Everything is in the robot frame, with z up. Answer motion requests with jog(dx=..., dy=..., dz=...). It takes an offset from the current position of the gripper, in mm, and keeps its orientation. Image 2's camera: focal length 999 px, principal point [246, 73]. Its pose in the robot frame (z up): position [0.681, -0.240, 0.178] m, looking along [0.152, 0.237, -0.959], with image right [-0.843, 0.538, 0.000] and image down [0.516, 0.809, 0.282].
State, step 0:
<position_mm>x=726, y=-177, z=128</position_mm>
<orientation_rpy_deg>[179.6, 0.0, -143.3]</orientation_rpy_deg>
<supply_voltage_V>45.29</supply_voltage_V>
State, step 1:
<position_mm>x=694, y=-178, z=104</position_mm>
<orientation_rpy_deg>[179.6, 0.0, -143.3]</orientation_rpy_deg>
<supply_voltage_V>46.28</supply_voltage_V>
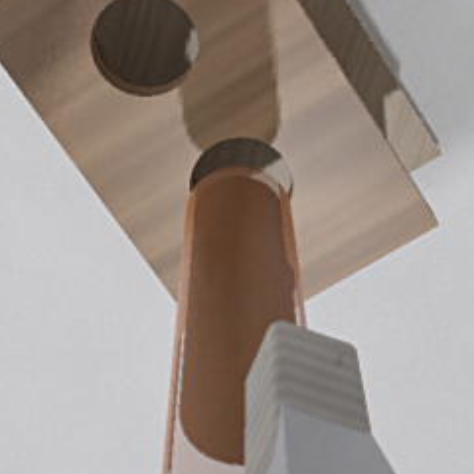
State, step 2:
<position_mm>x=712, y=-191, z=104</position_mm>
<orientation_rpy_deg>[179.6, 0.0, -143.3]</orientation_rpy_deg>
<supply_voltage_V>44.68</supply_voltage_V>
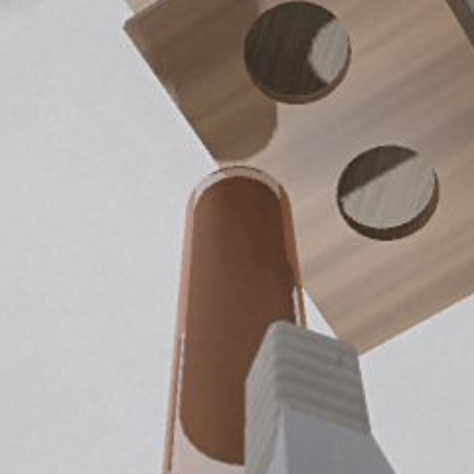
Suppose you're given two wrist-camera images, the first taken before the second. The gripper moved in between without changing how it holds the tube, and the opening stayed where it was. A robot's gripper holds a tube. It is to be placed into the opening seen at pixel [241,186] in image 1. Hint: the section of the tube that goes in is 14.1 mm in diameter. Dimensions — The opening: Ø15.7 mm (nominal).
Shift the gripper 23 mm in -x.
jog(dx=-23, dy=0, dz=0)
